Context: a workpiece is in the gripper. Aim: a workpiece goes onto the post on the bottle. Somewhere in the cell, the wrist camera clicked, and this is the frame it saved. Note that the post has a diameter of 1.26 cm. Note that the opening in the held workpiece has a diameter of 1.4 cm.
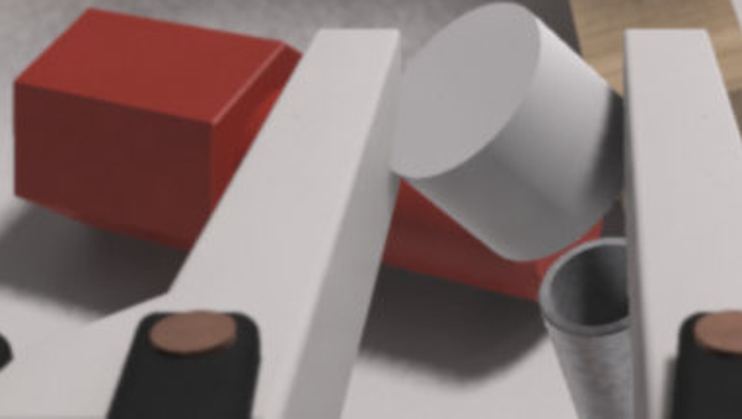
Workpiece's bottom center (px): (559, 174)
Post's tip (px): (601, 284)
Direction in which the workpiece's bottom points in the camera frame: [0.60, 0.61, 0.52]
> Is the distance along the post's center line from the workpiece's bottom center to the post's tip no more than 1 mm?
No
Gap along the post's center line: 1.8 cm
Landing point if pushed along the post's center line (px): (603, 313)
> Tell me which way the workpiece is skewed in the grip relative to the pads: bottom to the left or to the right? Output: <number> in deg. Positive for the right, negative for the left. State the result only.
37
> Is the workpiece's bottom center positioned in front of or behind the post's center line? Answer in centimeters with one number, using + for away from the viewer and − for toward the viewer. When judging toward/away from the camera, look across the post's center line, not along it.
-0.4
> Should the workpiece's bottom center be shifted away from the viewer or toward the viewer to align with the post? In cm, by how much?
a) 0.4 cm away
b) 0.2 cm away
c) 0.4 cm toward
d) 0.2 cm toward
a
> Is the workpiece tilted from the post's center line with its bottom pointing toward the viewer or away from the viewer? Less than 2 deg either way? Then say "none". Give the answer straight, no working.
none
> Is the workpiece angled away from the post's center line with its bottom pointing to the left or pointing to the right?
Right
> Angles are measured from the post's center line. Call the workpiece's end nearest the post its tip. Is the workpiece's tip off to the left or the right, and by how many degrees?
The right, 25°
